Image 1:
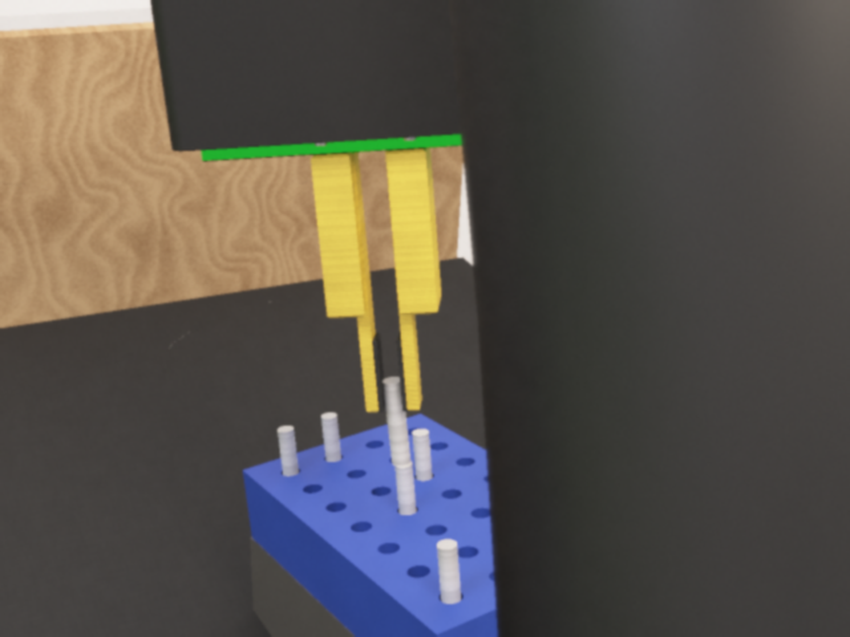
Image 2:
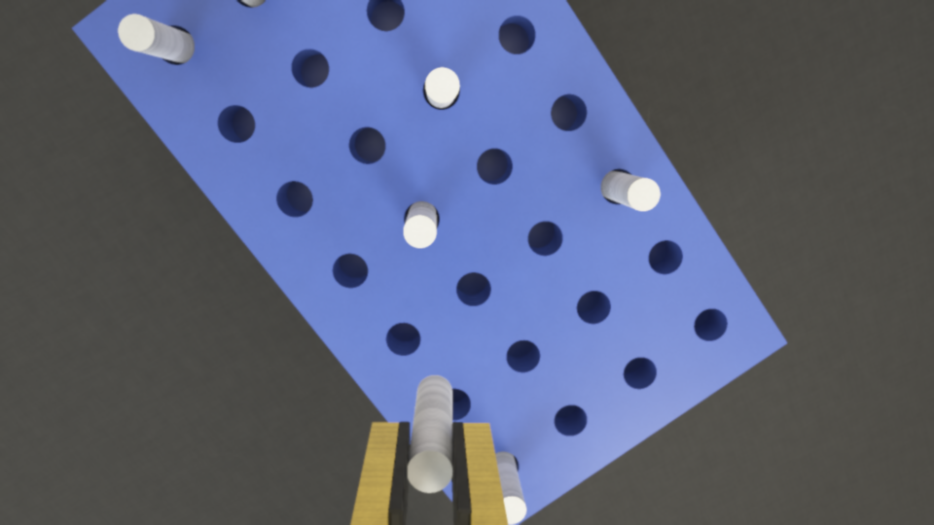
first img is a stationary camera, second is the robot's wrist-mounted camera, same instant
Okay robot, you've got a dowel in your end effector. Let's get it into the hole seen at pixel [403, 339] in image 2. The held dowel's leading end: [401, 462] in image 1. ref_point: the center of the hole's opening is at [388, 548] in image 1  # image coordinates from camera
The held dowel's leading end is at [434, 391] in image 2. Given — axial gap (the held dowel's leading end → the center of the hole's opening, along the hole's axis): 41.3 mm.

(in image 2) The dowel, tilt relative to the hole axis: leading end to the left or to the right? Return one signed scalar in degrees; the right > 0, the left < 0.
1
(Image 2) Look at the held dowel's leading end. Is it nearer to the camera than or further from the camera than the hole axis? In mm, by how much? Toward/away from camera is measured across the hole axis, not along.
1.0 mm nearer
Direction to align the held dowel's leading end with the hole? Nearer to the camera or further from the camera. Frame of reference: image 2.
further
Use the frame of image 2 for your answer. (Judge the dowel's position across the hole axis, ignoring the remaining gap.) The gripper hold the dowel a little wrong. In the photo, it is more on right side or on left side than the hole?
Right side
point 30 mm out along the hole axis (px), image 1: [382, 487]
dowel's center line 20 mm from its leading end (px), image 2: [432, 428]
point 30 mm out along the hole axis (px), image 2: [397, 375]
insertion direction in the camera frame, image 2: [-0.05, -0.19, 0.98]
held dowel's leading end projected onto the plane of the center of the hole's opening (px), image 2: [434, 338]
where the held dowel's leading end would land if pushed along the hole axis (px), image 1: [409, 547]
